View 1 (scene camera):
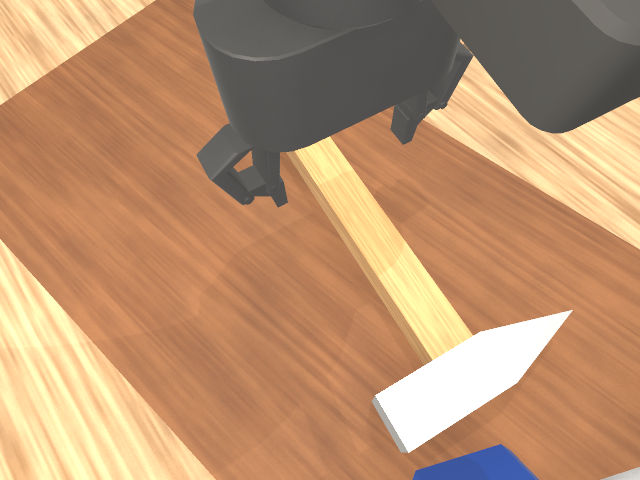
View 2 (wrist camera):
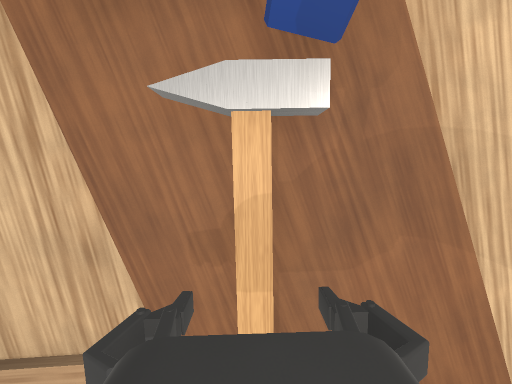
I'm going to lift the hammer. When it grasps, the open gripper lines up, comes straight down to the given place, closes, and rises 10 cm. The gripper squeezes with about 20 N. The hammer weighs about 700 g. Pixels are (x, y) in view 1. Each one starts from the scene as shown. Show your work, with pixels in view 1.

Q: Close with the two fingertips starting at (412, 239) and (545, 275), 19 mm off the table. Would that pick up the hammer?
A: Way in: a finger hits the hammer at (408, 246).
Answer: No.

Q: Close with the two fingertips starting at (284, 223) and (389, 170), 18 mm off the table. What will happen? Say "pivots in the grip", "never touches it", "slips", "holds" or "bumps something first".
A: Way in: clear.
The fingers overlap it by 4 mm from their tips.
Width at the pads: 26 mm
Once gripped, the pads press on it head-on.
Weight: about 700 g
Center of mass: (445, 355), 117 mm horizontally from the middle of where it's gripped
That's more twist than the pads can resist.
Answer: pivots in the grip
